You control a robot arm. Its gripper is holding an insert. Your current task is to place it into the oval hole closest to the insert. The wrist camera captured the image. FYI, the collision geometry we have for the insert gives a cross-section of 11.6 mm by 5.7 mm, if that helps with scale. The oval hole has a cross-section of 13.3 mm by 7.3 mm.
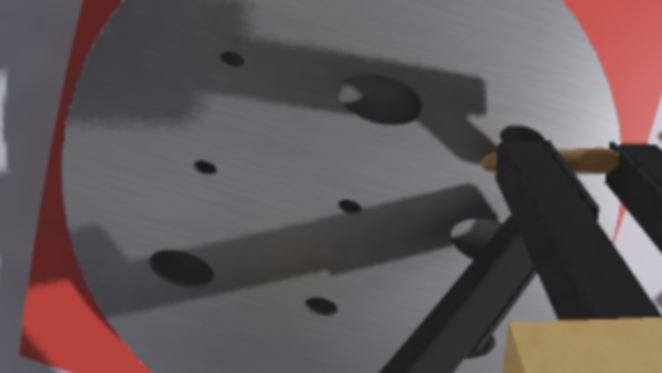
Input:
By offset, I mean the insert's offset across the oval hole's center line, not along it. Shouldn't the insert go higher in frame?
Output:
Yes

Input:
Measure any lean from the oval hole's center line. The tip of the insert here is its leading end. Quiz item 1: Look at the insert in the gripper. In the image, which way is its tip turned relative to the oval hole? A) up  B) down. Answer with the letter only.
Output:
B

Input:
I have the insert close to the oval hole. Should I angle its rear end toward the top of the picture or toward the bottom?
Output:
Bottom

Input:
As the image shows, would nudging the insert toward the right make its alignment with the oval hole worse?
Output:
No

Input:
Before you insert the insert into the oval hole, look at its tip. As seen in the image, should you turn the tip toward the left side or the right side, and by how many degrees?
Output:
The right side, 17 degrees

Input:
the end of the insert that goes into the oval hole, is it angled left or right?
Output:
left

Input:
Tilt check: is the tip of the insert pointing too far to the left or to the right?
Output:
left

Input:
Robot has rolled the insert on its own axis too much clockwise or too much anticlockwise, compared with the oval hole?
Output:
anticlockwise
